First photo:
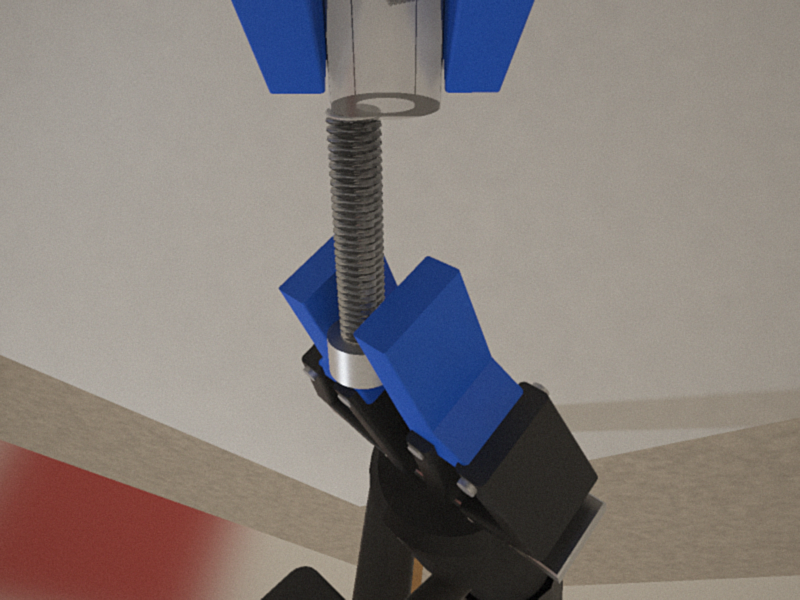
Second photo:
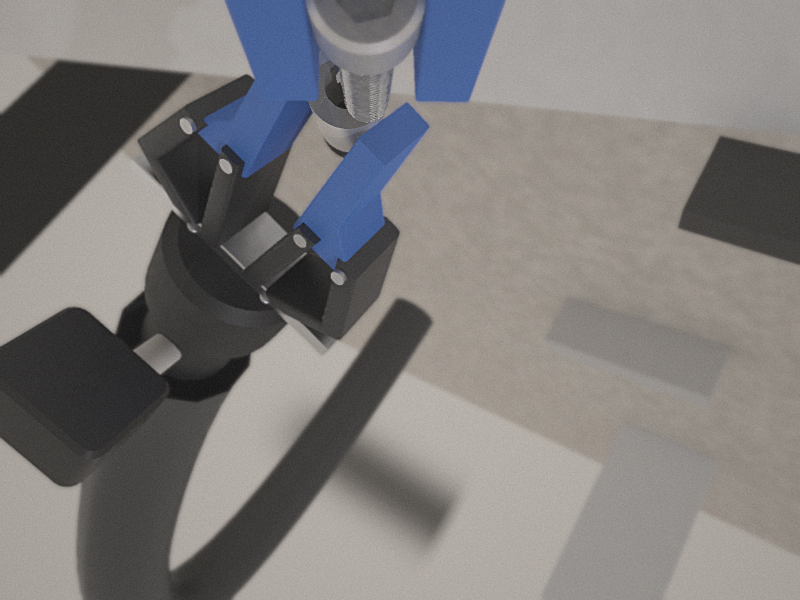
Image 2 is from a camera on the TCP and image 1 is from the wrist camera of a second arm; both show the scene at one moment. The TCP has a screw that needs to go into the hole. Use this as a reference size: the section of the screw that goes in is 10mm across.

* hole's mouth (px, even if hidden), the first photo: (385, 104)
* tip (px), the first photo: (353, 109)
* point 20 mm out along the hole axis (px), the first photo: (386, 214)
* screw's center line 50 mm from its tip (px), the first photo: (363, 344)
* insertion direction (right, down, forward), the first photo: [0.00, -0.85, -0.53]
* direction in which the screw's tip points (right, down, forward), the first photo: [0.00, -0.85, -0.53]
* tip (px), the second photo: (366, 100)
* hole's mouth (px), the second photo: (347, 85)
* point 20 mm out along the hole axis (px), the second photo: (343, 56)
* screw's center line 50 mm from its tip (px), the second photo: (366, 10)
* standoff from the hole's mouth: 0.9 mm
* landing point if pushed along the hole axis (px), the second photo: (366, 101)
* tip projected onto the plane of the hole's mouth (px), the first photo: (352, 104)
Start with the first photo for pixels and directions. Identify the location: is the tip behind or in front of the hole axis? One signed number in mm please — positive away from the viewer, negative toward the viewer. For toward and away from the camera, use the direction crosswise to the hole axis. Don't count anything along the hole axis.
0.9
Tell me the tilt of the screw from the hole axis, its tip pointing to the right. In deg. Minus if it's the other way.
0
